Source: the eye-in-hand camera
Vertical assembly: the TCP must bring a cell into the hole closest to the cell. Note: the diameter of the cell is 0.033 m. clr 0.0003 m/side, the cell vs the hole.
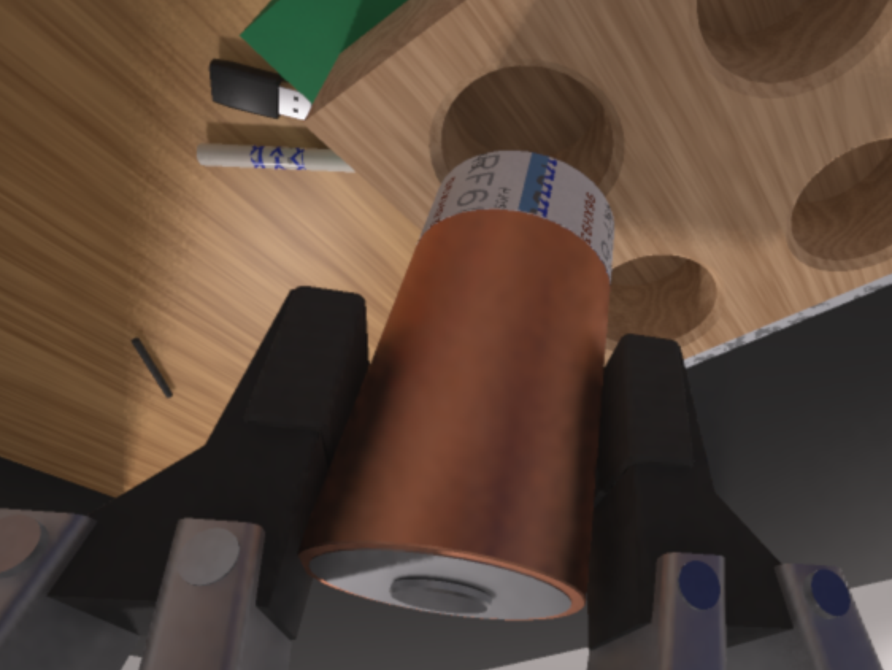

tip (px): (525, 223)
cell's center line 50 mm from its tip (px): (464, 494)
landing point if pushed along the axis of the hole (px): (524, 181)
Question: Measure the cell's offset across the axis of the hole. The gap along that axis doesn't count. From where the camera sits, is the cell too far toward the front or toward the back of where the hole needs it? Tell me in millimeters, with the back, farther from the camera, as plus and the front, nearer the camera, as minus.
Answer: +6.1 mm
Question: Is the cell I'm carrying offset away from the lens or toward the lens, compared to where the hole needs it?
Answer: It's offset away from the lens.
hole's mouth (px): (528, 155)
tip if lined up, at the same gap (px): (529, 196)
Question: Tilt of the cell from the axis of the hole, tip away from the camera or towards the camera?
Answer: towards
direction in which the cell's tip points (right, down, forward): [0.10, -0.76, 0.64]
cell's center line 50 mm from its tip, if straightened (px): (528, 480)
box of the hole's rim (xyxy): [440, 70, 613, 223]
